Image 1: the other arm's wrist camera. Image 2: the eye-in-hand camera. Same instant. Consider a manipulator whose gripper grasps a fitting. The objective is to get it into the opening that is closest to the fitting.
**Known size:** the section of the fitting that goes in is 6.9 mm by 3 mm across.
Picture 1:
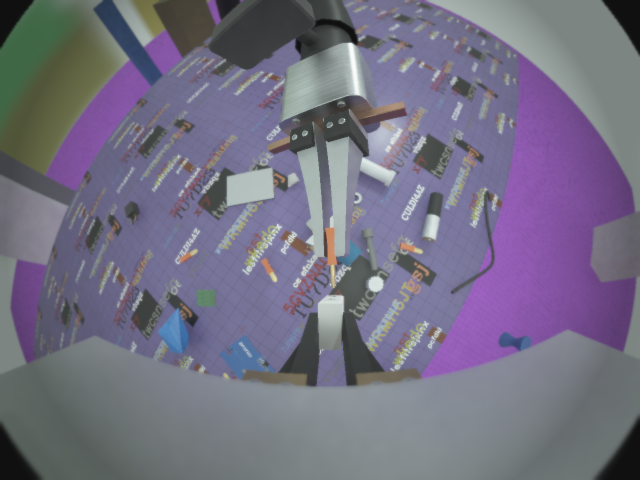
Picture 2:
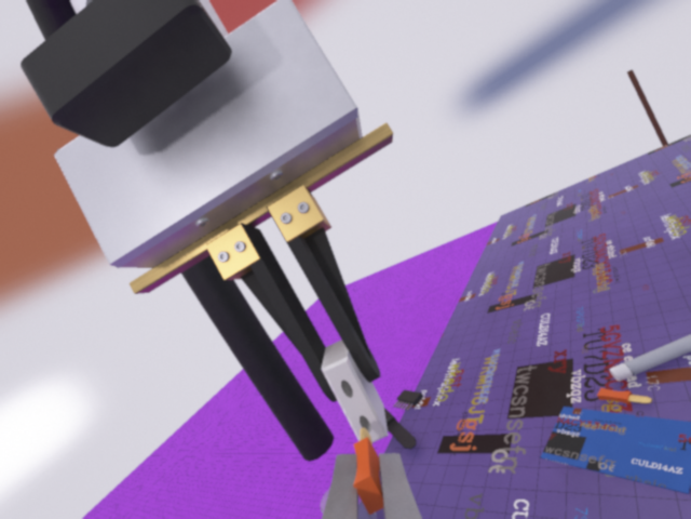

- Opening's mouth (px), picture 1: (333, 296)
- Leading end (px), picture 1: (333, 287)
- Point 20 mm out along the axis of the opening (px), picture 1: (333, 261)
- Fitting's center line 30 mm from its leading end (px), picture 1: (330, 235)
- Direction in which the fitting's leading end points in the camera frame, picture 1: [0.06, 0.99, -0.09]
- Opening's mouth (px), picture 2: (365, 424)
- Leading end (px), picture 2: (365, 432)
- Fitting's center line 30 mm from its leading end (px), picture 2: (369, 485)
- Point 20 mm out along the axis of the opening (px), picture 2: (367, 459)
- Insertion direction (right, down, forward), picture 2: [0.06, -0.12, 0.99]
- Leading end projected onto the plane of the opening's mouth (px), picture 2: (365, 424)
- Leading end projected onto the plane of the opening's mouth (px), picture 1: (333, 296)
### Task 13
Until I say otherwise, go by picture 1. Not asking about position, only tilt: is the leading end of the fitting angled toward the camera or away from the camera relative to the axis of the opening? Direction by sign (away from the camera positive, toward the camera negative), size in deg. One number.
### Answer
5
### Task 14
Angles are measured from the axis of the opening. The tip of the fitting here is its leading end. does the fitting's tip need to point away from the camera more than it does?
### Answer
no
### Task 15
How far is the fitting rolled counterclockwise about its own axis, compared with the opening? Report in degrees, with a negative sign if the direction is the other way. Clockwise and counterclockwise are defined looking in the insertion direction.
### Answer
3
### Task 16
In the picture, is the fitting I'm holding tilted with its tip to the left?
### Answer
No
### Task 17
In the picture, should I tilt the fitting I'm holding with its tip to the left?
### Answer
Yes
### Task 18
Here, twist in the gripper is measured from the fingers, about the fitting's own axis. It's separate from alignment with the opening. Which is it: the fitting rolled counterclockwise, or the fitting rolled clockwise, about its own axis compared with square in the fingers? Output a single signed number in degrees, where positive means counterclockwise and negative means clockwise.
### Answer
26
